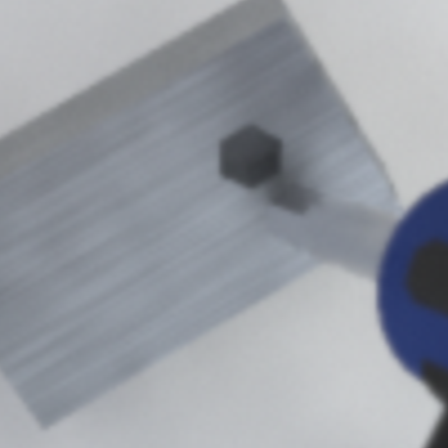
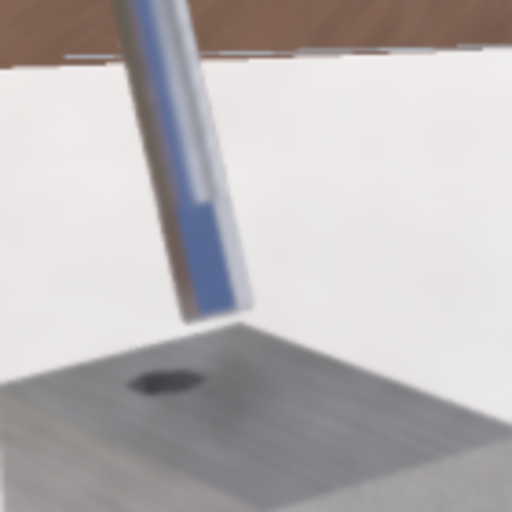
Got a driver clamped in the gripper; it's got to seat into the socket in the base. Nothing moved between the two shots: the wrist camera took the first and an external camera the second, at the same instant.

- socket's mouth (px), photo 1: (250, 157)
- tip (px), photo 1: (292, 214)
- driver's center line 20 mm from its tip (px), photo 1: (374, 244)
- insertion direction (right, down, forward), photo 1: [-0.26, -0.22, 0.94]
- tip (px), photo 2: (219, 317)
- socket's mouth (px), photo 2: (165, 382)
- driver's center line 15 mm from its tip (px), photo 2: (182, 152)
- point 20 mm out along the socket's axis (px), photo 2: (149, 157)
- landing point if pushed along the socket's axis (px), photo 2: (222, 363)
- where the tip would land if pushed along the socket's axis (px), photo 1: (289, 201)

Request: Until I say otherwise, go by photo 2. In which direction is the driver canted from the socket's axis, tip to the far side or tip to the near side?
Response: near side

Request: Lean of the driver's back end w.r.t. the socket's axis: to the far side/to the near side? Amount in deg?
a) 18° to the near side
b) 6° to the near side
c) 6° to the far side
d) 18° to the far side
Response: d

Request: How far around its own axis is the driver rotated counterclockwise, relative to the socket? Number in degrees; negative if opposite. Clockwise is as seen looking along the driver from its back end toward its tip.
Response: 0

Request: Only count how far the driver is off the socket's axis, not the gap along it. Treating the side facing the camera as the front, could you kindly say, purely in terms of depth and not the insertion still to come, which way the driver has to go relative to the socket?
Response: Toward the front

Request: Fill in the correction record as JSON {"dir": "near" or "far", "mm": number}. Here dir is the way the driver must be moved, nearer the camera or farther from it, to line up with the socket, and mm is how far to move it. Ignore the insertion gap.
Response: {"dir": "near", "mm": 4}

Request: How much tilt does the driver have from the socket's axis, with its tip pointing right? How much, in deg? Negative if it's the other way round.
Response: 9

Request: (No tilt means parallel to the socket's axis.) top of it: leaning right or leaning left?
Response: left
